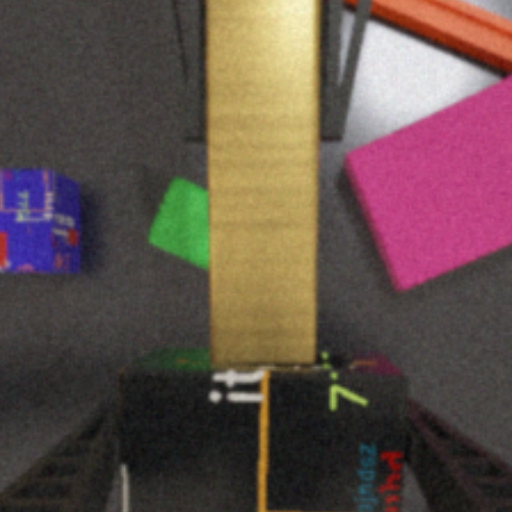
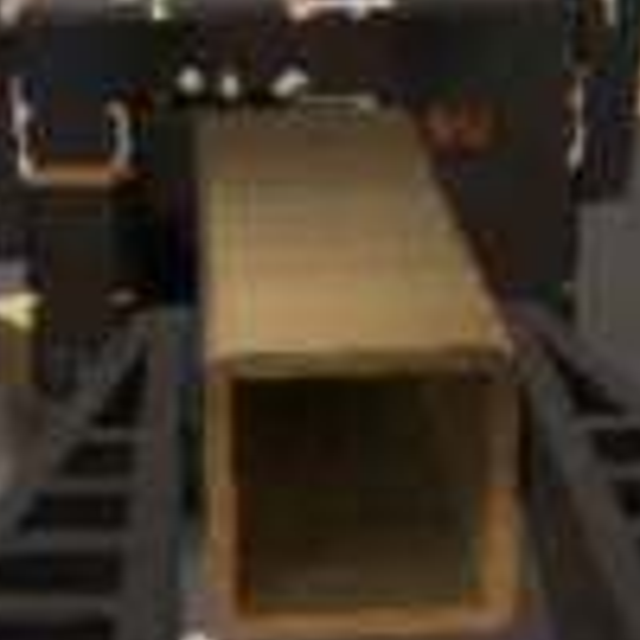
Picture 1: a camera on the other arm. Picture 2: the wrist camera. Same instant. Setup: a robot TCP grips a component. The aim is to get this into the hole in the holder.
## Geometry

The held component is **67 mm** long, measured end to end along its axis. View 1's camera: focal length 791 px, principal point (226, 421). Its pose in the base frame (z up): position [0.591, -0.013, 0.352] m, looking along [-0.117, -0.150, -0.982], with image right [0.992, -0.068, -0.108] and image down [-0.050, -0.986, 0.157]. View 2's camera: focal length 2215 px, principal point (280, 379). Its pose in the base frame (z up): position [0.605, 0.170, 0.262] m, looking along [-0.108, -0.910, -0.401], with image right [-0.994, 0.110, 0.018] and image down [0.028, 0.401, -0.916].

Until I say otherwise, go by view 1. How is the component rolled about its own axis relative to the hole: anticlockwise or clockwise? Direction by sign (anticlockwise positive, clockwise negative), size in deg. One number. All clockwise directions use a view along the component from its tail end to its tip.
0
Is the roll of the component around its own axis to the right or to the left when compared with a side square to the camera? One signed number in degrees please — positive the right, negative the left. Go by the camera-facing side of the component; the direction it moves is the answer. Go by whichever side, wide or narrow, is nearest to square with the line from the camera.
-2
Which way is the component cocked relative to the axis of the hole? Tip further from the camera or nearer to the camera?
Further
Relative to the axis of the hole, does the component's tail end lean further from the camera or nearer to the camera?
Nearer
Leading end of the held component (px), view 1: (263, 355)
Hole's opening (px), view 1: (291, 359)
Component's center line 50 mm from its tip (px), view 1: (264, 92)
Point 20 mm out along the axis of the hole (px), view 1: (294, 258)
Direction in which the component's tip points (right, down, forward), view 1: [0.01, 0.98, 0.22]
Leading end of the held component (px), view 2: (304, 215)
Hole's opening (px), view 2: (245, 221)
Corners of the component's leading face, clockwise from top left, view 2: (193, 112), (411, 106), (411, 313), (200, 320)
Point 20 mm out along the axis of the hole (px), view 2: (247, 291)
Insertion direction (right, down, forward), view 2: [-0.03, -0.37, 0.93]
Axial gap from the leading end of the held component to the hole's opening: 0.6 mm
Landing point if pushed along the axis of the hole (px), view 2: (304, 213)
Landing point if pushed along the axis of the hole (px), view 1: (263, 358)
